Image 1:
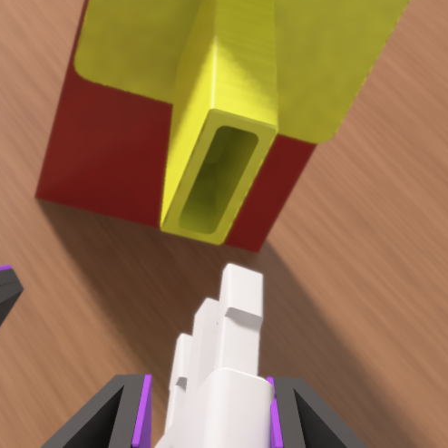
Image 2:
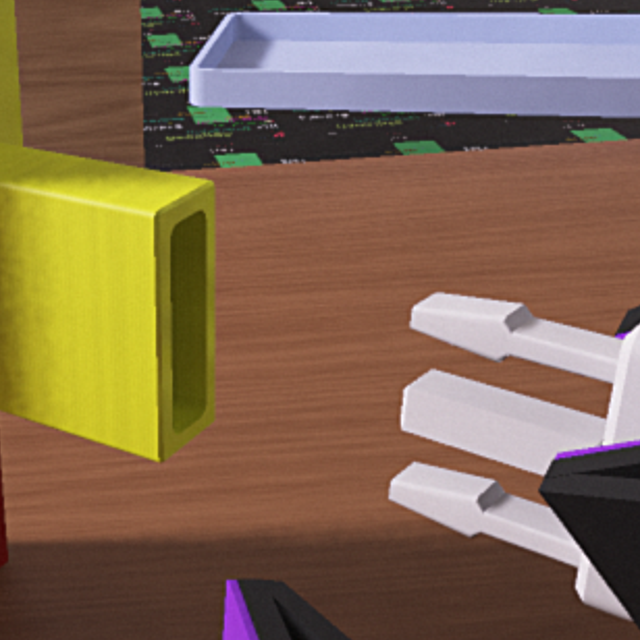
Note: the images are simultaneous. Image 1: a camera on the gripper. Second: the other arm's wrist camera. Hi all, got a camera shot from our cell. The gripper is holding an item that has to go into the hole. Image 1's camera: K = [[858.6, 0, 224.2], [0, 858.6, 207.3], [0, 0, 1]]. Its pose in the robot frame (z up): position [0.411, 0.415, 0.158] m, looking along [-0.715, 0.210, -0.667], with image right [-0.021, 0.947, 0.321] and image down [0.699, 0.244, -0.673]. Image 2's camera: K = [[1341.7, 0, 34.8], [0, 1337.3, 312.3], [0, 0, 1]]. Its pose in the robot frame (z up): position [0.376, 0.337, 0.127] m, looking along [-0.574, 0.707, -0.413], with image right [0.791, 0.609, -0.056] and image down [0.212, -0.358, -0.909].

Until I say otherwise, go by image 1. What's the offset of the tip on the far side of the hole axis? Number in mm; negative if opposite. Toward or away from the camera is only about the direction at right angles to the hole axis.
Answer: 3.2

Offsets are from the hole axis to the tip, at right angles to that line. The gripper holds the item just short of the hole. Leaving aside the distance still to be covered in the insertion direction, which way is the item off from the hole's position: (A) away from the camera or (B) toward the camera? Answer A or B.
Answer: A

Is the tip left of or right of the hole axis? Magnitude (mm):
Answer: right, 1.0 mm

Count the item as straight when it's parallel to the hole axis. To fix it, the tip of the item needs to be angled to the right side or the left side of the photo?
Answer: It needs to be angled to the left side.

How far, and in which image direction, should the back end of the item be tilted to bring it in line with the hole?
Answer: 3° to the right

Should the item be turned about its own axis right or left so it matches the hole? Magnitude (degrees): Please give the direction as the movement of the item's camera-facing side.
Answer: left, 4°

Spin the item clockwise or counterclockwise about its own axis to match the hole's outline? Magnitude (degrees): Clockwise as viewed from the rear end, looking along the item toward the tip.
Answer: counterclockwise, 4°

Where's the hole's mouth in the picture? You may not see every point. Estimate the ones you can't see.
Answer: [216, 183]

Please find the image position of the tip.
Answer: [218, 309]

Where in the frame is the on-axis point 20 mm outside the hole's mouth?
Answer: [212, 278]

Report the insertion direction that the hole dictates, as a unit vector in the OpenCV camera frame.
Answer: [0.02, -0.70, 0.72]

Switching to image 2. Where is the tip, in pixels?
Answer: [413, 397]

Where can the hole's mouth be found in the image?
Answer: [189, 324]

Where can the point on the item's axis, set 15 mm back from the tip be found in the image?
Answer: [575, 447]

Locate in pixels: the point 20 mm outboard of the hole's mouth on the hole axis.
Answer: [375, 372]

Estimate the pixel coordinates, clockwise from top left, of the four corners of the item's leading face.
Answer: [412, 307], [438, 291], [413, 480], [388, 501]

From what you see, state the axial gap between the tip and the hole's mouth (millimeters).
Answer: 23.0 mm

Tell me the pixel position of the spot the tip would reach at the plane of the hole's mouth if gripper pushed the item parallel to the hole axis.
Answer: [199, 342]

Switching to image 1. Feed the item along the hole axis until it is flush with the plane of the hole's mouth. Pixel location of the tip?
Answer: [221, 197]

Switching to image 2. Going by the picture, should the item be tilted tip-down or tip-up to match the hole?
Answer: tip-down

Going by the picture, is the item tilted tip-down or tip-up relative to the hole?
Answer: tip-up
